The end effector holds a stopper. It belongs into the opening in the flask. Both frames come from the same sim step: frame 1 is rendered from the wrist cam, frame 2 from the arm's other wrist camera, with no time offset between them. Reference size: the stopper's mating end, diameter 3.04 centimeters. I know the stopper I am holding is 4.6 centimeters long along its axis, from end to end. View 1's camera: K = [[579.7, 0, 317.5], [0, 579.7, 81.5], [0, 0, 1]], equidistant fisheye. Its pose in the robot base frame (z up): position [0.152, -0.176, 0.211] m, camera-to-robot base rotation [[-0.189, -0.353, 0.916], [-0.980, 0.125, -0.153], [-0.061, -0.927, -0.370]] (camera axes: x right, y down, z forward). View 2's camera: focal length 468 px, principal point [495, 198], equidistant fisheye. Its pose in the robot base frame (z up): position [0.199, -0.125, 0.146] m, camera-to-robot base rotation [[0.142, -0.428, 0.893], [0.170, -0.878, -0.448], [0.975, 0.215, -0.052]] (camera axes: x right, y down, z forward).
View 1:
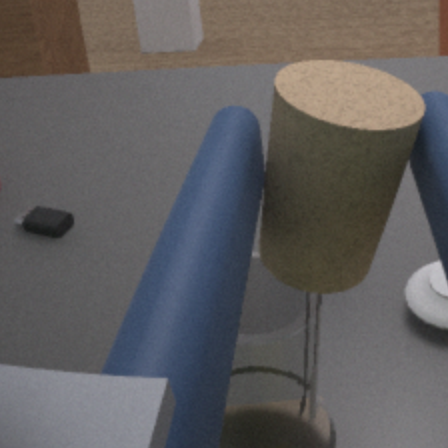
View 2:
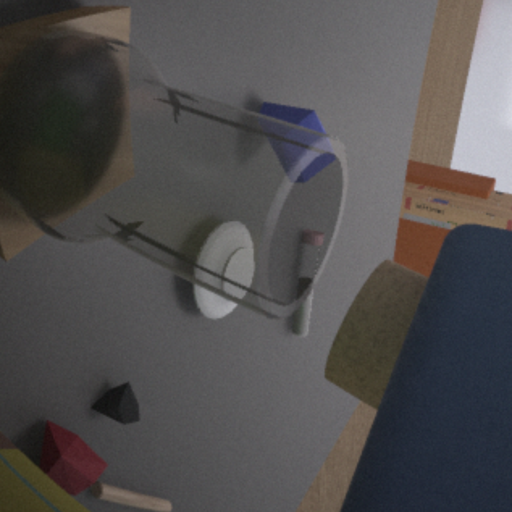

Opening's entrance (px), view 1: [250, 292]
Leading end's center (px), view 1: [315, 253]
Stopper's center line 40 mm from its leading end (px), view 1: [345, 114]
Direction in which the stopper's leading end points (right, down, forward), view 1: [-0.17, 0.90, 0.41]
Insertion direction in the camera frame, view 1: [-0.04, 0.94, 0.35]
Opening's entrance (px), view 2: [309, 230]
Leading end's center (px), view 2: [358, 320]
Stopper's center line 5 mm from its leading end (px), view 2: [380, 331]
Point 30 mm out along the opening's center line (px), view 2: [455, 280]
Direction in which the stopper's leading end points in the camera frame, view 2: [-0.90, -0.43, 0.03]
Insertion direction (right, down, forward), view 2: [-0.95, -0.30, 0.01]
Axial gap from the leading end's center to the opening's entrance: 13.3 mm
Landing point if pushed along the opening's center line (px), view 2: [301, 298]
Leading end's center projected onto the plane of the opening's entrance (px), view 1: [313, 292]

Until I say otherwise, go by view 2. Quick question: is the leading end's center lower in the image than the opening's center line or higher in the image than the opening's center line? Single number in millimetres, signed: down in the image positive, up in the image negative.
13.4

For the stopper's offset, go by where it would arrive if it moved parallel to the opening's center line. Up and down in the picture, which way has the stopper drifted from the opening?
Down

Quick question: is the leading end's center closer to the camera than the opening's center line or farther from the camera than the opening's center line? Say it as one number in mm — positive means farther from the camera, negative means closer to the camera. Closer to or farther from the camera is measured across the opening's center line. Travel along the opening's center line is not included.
9.5

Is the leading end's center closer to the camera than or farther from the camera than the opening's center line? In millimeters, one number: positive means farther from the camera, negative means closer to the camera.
9.5

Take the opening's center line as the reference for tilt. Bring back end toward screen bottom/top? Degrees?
Toward screen top, 8°

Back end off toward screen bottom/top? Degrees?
Toward screen bottom, 8°
